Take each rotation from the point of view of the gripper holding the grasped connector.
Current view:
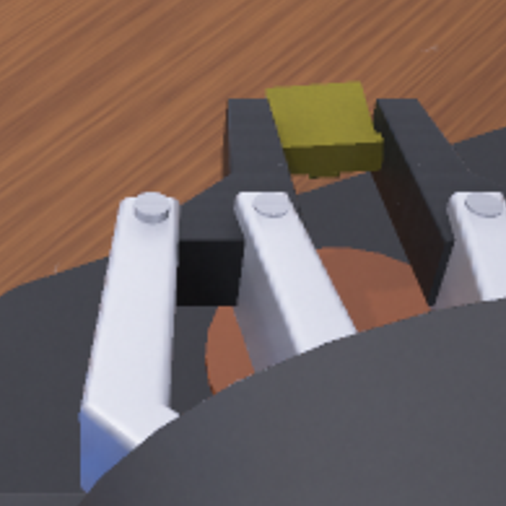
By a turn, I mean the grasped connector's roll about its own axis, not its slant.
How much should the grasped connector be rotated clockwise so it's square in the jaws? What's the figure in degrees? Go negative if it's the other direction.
8

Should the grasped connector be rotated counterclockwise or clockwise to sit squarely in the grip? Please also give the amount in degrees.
8 degrees clockwise
